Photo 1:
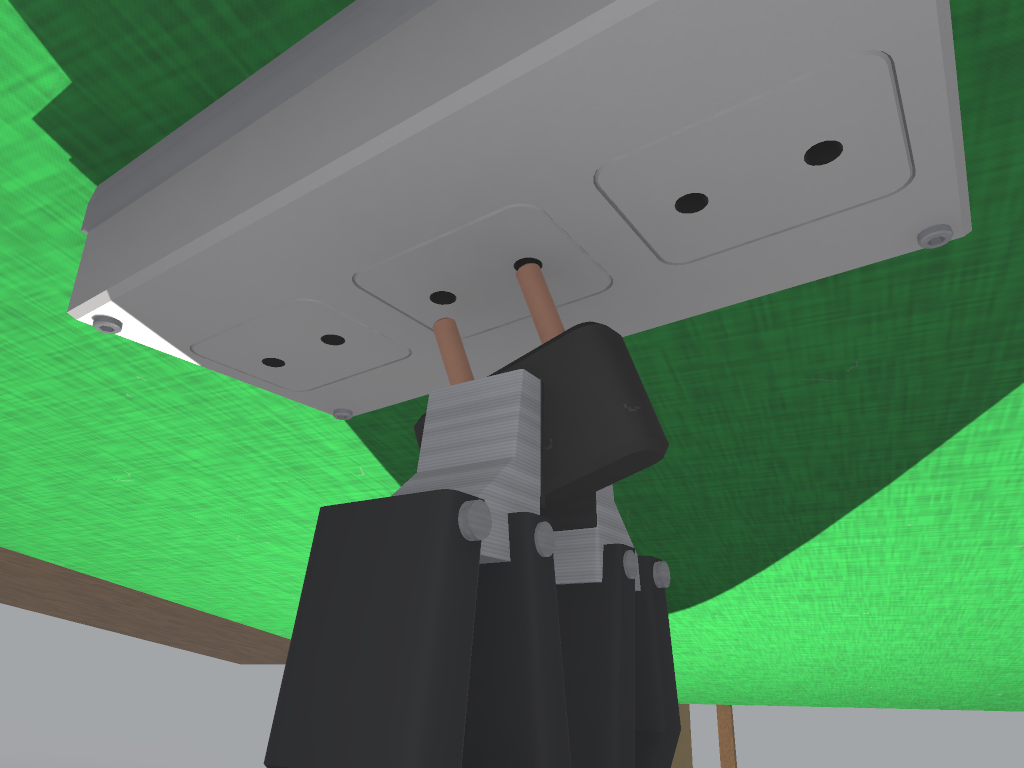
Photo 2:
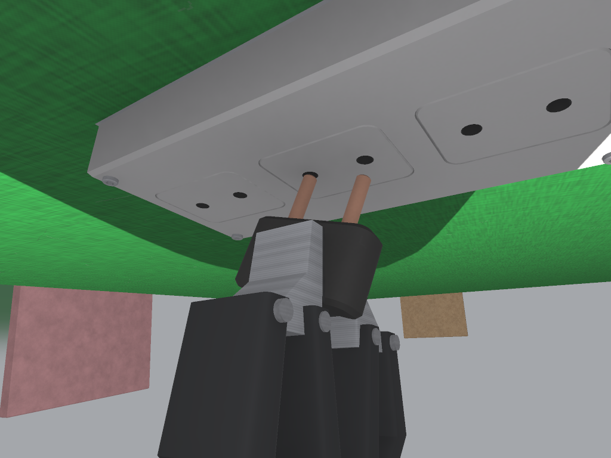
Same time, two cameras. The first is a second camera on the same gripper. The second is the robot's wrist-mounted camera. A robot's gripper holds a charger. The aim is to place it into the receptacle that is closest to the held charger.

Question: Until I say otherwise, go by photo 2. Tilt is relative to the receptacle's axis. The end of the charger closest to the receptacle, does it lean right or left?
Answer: It leans right.

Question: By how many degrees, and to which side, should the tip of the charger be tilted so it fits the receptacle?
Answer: 17° to the left

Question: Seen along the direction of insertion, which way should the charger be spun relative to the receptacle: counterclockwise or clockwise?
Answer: It should be spun counterclockwise.

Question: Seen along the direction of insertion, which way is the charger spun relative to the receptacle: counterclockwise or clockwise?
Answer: It's spun clockwise.
